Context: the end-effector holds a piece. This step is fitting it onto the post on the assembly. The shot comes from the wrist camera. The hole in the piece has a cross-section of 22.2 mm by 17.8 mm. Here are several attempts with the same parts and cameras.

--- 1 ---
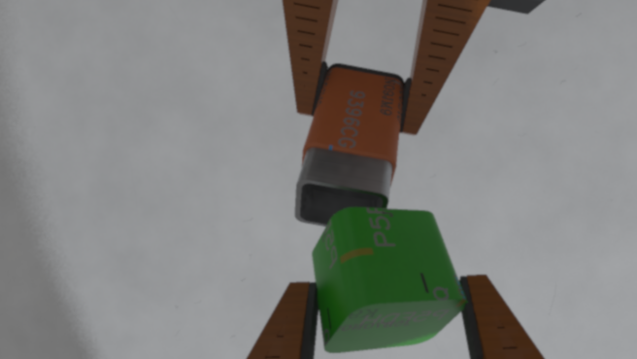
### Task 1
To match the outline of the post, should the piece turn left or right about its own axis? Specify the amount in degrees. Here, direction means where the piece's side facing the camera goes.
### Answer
Left, 14.3°
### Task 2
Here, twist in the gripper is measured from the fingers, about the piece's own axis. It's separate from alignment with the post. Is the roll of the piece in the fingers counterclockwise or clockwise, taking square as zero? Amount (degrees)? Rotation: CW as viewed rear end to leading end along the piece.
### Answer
Clockwise, 25.6°
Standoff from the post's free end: 5.8 mm

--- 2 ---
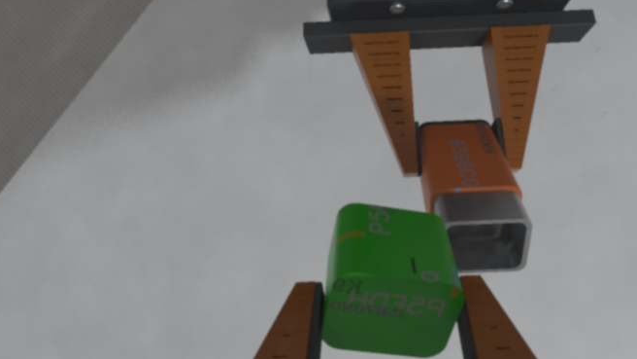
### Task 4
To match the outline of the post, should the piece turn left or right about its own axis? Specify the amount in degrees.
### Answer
Left, 14.2°
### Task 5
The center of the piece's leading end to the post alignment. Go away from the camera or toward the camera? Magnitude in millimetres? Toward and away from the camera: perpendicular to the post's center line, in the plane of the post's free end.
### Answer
Away, 7.7 mm
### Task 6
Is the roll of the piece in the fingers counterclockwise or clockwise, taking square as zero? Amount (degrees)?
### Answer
Clockwise, 14.2°
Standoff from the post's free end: 1.2 mm

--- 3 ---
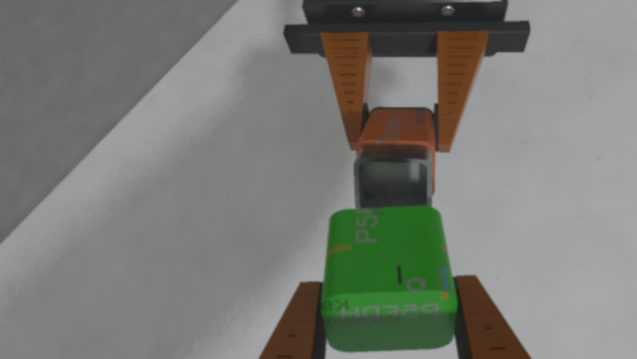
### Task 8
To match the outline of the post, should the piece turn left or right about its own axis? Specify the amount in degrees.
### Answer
0.0°
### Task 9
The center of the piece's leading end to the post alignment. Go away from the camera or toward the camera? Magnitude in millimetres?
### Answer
Toward, 1.9 mm
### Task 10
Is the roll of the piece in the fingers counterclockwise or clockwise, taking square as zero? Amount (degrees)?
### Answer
0.0°
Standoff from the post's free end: 21.0 mm
